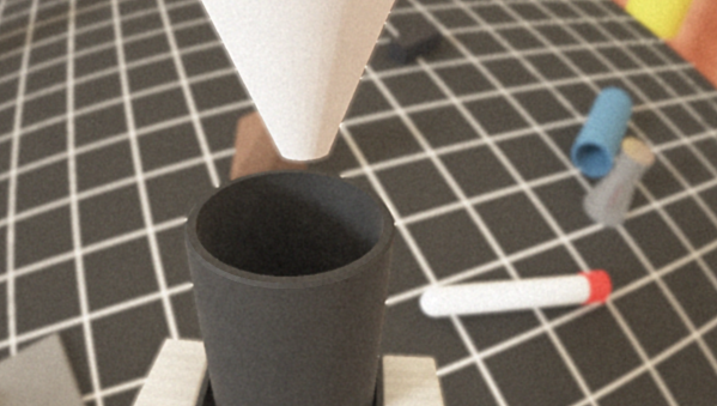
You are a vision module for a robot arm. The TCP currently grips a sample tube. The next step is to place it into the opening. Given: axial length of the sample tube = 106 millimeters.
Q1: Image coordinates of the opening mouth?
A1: [289, 216]
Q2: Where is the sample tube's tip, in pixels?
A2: [305, 152]
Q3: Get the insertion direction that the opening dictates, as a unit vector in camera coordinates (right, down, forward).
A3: [-0.04, 0.79, 0.61]
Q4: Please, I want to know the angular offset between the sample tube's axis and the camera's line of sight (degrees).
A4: 71.3°
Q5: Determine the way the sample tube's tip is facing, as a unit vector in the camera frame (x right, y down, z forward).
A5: [0.01, 0.86, 0.51]
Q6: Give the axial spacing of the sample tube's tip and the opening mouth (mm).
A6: 12 mm
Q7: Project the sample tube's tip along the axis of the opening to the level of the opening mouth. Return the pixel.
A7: [304, 248]
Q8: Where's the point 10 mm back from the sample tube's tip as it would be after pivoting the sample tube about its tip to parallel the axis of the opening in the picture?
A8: [306, 53]
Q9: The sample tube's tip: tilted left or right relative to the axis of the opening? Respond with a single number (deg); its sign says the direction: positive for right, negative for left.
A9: 2.5
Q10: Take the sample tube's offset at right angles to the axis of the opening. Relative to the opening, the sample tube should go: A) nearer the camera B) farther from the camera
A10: B
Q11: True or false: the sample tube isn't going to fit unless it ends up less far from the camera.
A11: False
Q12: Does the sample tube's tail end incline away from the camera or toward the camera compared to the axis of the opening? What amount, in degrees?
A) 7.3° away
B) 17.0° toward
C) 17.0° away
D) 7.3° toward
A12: A
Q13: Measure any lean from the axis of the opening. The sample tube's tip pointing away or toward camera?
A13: toward
